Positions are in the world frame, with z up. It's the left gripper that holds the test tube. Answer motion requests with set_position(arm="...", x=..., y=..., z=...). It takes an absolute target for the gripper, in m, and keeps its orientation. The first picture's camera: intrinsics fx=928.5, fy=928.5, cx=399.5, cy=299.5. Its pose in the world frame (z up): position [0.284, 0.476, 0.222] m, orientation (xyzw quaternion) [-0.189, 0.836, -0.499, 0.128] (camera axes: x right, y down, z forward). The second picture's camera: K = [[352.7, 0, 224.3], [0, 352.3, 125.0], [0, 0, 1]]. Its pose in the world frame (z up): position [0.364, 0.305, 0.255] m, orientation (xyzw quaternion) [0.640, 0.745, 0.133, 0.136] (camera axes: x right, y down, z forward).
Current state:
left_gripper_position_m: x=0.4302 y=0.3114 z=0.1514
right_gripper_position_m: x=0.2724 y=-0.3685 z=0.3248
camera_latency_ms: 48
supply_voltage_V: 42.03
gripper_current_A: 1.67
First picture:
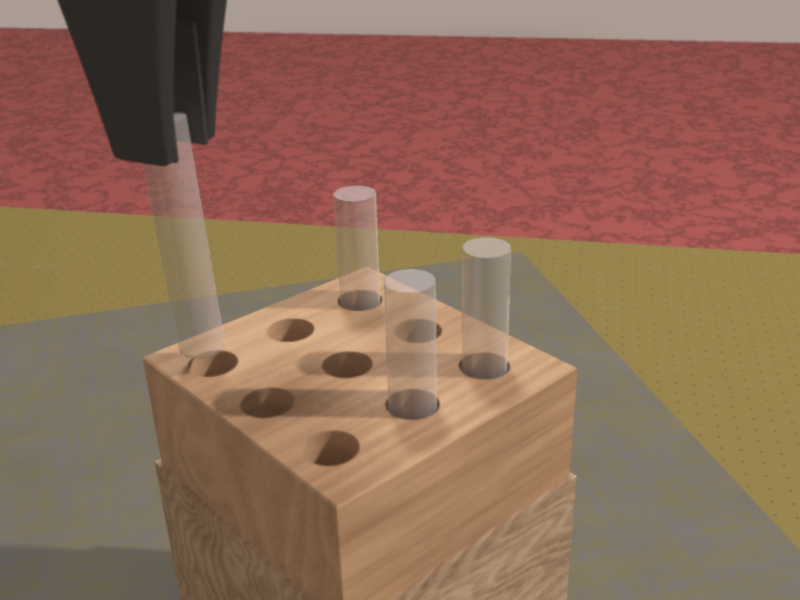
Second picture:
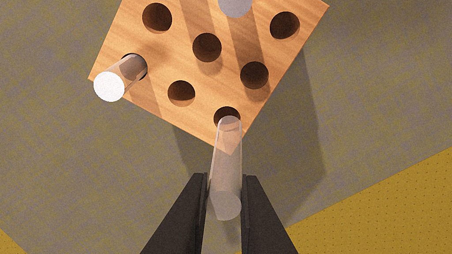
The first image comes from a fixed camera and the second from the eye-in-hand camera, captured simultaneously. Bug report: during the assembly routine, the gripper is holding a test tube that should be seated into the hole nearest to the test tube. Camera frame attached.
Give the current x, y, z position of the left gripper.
x=0.4302 y=0.3114 z=0.1514
